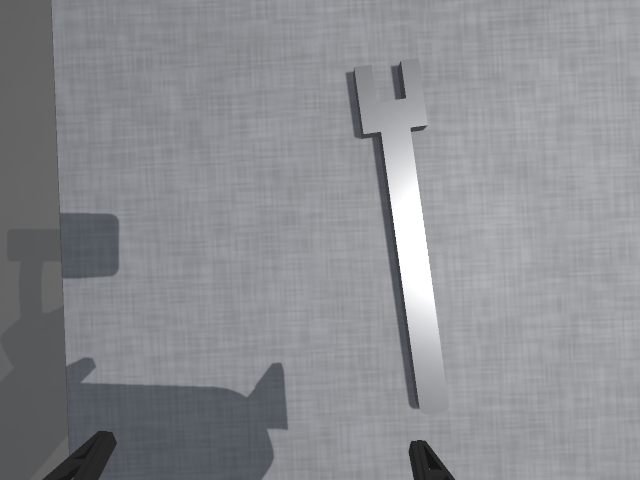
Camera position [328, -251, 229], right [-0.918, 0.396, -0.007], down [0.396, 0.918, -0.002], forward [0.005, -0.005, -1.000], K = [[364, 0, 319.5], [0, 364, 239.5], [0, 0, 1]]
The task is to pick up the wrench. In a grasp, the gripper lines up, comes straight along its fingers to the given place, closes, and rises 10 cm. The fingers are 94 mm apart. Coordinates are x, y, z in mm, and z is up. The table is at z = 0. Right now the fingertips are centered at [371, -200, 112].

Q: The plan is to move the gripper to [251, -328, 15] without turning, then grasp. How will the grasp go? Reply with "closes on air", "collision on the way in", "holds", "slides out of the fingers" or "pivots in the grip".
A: closes on air

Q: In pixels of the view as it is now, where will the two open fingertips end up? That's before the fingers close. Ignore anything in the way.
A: [310, 67] and [471, 71]
